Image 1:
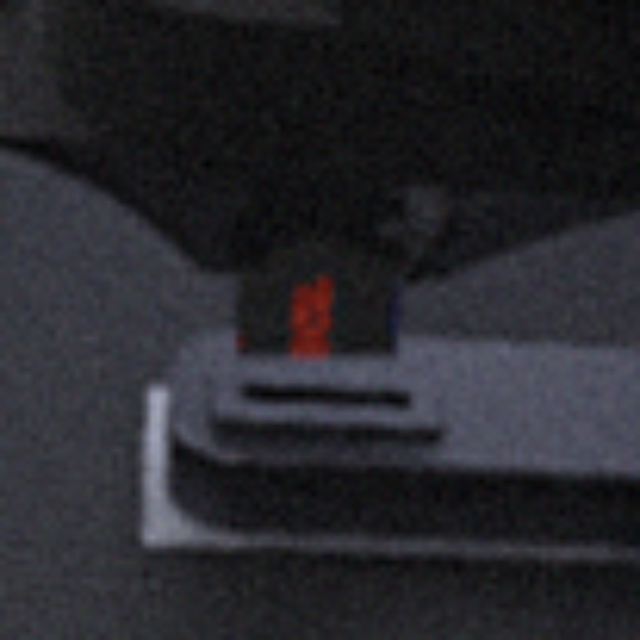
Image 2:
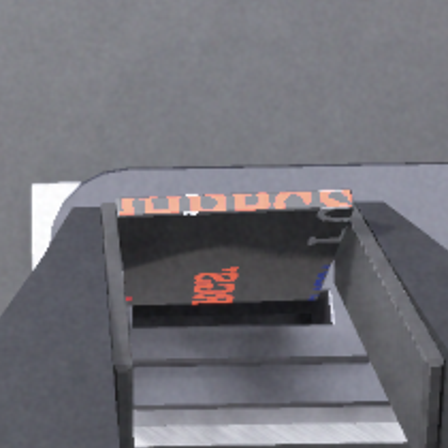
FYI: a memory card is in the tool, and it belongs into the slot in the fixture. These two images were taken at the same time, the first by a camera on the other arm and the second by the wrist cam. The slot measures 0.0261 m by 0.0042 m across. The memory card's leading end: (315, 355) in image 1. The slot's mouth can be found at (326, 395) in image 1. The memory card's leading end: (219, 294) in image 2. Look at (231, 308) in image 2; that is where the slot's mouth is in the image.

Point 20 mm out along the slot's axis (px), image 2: (252, 268)
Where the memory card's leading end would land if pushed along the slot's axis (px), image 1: (310, 394)
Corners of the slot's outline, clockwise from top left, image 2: (131, 294), (328, 291), (332, 323), (132, 326)
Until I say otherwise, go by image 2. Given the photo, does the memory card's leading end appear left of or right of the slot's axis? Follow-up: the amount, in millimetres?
Left, 2.4 mm
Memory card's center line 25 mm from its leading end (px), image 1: (322, 208)
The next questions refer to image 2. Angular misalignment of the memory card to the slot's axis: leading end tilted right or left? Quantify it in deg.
Right, 3.5 deg
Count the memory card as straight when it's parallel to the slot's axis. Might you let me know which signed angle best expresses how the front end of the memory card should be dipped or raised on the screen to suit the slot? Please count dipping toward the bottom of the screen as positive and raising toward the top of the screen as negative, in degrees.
-2.9°
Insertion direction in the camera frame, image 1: [-0.10, 0.80, 0.60]
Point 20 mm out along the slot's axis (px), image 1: (341, 287)
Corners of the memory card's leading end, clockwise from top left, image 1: (235, 351), (394, 351), (396, 359), (235, 359)
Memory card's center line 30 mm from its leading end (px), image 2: (233, 209)
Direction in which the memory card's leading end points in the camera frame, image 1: [-0.04, 0.83, 0.56]
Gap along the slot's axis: 7.4 mm
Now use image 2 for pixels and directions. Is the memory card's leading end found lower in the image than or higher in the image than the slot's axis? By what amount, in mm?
0.0 mm
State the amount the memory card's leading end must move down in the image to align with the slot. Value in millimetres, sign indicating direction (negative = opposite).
0.0
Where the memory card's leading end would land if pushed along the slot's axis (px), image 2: (212, 308)
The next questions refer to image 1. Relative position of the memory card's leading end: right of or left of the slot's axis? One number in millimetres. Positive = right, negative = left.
-2.4
